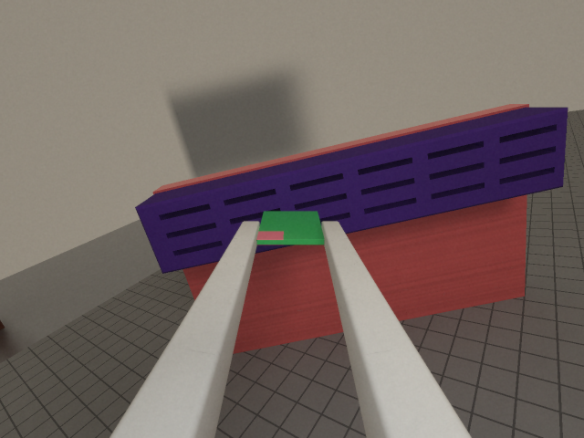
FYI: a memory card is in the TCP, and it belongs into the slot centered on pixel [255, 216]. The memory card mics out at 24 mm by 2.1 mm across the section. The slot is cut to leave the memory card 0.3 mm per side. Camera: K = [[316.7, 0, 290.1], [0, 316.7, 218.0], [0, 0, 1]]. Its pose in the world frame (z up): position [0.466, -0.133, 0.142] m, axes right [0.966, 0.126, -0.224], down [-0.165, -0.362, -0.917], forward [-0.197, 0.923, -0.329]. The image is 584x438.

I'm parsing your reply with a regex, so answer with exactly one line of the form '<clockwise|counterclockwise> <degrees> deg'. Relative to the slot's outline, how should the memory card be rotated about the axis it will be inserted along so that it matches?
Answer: counterclockwise 13 deg
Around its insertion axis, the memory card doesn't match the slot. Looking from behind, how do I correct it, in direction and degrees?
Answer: Counter-clockwise by 13°
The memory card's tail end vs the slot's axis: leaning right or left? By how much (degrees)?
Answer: Left, 1 degree
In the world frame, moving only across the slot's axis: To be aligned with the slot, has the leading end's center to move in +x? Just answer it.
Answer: No
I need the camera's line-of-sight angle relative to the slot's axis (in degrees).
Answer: 20 degrees
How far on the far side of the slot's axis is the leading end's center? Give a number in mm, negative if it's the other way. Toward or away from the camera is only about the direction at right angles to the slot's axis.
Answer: -5.7
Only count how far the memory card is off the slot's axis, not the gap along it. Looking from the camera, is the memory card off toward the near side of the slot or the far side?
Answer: Near side
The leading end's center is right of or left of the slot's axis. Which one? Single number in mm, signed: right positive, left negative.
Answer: 16.0
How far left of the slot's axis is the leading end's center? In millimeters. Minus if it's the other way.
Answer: -16.0
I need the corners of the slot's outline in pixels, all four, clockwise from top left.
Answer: (229, 219), (279, 207), (281, 213), (230, 224)
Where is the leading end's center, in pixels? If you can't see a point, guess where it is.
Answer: (290, 213)
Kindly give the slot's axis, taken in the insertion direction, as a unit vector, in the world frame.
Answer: [-0.15, 0.99, 0.00]
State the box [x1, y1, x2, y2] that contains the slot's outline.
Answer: [229, 207, 281, 224]
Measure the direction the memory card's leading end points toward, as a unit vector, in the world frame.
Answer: [-0.13, 0.99, 0.00]
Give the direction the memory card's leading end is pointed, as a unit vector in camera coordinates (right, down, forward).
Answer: [0.00, -0.34, 0.94]
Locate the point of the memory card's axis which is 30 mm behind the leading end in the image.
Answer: (290, 240)
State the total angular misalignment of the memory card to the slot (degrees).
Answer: 1 degree
